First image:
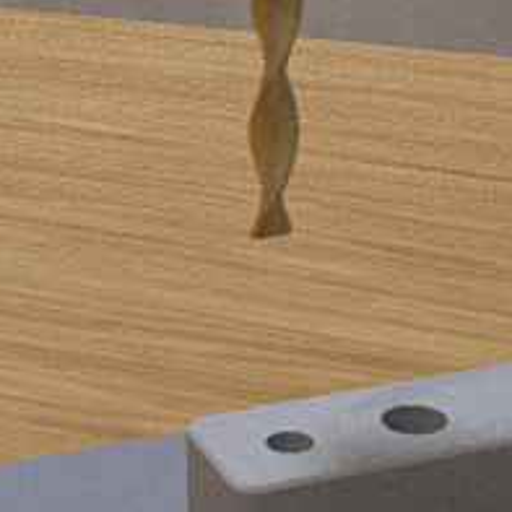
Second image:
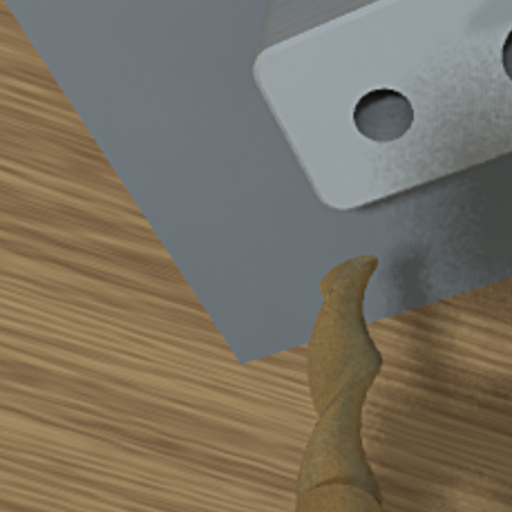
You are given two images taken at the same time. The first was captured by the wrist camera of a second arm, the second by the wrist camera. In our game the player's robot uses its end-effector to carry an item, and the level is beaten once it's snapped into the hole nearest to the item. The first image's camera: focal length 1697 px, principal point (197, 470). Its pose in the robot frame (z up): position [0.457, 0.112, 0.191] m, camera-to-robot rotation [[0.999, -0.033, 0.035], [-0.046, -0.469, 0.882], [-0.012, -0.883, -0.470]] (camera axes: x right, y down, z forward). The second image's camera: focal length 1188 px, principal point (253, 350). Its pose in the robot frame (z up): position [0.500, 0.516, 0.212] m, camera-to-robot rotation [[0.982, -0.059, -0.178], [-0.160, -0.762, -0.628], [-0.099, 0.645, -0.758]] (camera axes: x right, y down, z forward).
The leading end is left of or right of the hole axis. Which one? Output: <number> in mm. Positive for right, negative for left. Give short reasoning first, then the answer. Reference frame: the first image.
Leading end at (271, 233), hole at (289, 442)
Gap along the axis ≈ 44.6 mm
Pushed straight in, it lands at (269, 442)
Its miss has a component of 20.4 px left
Scale that way ≈ 4.94 px/mm
Offset = 20.4 / 4.94 = 4.1 mm
Answer: -4.1
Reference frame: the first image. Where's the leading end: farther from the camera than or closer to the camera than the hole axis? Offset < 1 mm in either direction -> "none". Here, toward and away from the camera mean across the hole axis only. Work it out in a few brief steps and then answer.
The first image: leading end at (271, 233), hole at (289, 442)
The second image: leading end at (348, 274), hole at (383, 115)
Let g be the gap along the axis, d the offset away from the first image's camera, and s the offset to the right in the first image
s ≈ -4.1 mm
In the first image it looks 39.7 mm out along the axis: 0.89 g + 0.46 d = 39.7
In the second image it looks 21.7 mm out along the axis: 0.49 g - 0.87 d - 0.02 s = 21.7
Solving: g = 44.5 mm, d = 0.2 mm
Answer: none
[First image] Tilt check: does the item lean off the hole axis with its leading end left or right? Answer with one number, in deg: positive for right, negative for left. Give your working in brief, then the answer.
Leading end at (271, 233)
30 mm back along its center line: (275, 76)
If it were straight, that would be at (272, 77)
The difference has a component of 2.3 px right
At about 5.48 px/mm, that's 2.3 / 5.48 = 0.4 mm
Its rear end leans asin(0.4 / 30) = 1° that way, so its leading end points left
Answer: -1
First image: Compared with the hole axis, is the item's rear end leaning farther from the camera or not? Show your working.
Leading end at (271, 233)
30 mm back along its center line: (275, 76)
If it were straight, that would be at (272, 77)
The difference has a component of 1.8 px farther from the camera
At about 1.46 px/mm, that's 1.8 / 1.46 = 1.2 mm
Its rear end leans asin(1.2 / 30) = 2° that way, so its leading end points closer to the camera
Answer: yes
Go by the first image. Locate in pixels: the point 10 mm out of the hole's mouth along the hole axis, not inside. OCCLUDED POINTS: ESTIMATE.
(290, 397)
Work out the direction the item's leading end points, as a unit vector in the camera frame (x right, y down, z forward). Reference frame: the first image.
[0.00, 0.90, 0.43]
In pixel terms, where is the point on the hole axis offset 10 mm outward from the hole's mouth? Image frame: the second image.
(382, 146)
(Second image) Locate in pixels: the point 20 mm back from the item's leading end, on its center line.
(345, 363)
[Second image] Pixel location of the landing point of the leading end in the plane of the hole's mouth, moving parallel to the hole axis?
(358, 116)
